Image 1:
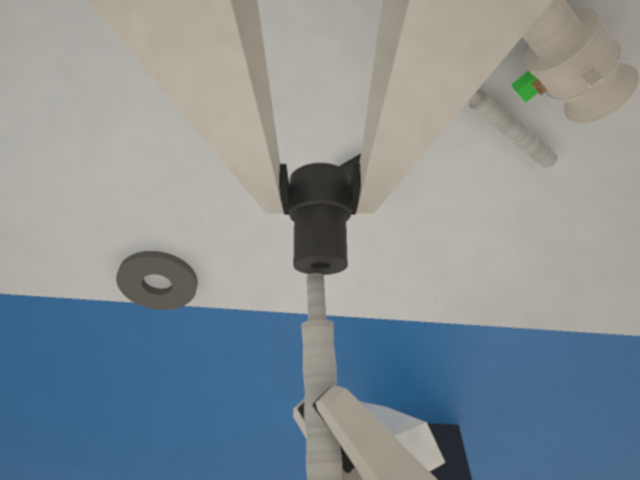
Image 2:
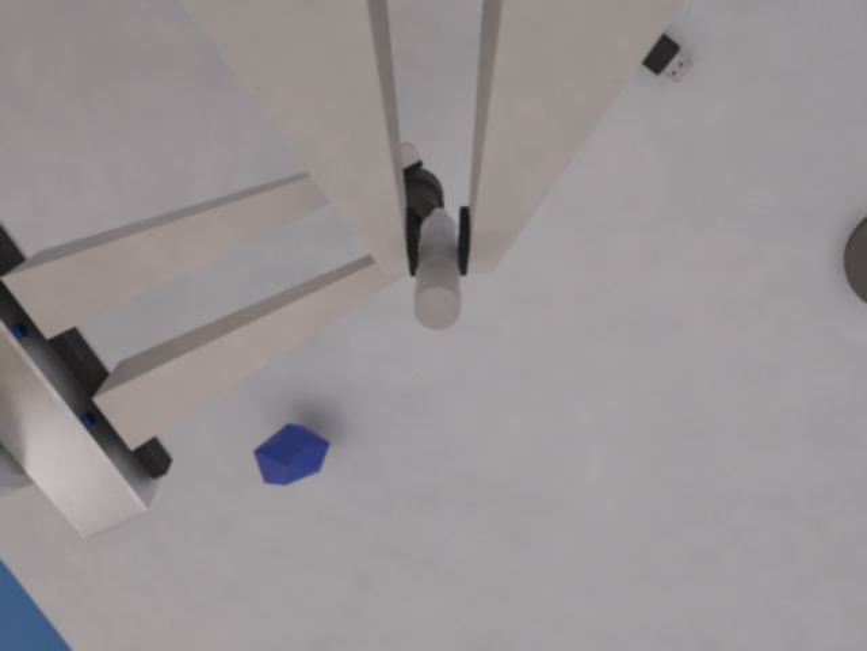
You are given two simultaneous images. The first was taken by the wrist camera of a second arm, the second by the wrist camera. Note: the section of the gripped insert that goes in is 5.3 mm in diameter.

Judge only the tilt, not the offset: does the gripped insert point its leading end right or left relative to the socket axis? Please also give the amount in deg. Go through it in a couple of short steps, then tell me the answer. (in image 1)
Leading end at (315, 276)
50 mm back along its center line: (323, 458)
If it were straight, that would be at (315, 458)
The difference has a component of 8.0 px right
At about 3.87 px/mm, that's 8.0 / 3.87 = 2.1 mm
Its rear end leans asin(2.1 / 50) = 2° that way, so its leading end points left
So: left, 2 deg
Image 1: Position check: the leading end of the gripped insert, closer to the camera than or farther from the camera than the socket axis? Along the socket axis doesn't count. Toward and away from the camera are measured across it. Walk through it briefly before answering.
Image 1: leading end at (315, 276), socket at (320, 266)
Image 2: leading end at (439, 217), socket at (411, 222)
Let g be the gap along the axis, d the offset away from image 1's camera, and s the offset to the right in image 1
s ≈ -1.6 mm
In image 1 it looks 3.0 mm out along the axis: 0.93 g + 0.36 d = 3.0
In image 2 it looks 7.4 mm across the axis (right is positive): 0.87 d - 0.5 s = 7.4
Solving: g = 0.3 mm, d = 7.6 mm
So: farther
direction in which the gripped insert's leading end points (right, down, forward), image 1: [-0.05, -0.92, 0.40]
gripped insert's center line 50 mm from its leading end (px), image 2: (437, 274)
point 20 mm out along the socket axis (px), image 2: (409, 245)
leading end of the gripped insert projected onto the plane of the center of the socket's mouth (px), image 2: (439, 216)
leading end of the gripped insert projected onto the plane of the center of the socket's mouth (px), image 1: (315, 275)
